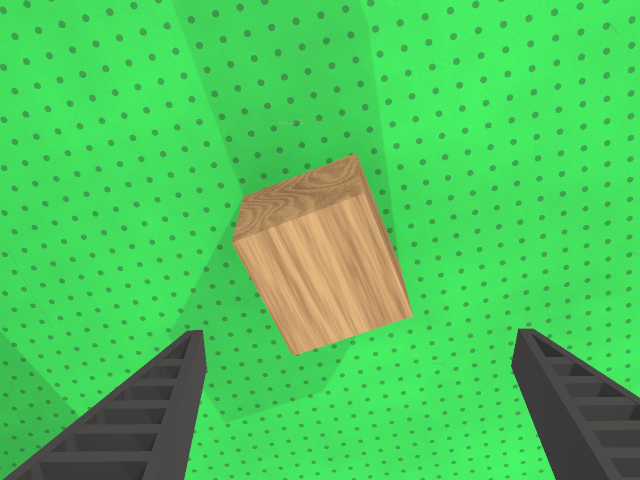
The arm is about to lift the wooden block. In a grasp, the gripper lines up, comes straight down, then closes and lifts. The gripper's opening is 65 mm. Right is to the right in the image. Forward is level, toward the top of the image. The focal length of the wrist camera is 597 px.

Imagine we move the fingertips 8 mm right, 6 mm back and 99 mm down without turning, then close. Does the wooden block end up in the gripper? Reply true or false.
false

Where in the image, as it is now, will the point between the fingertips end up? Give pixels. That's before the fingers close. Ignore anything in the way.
(360, 189)
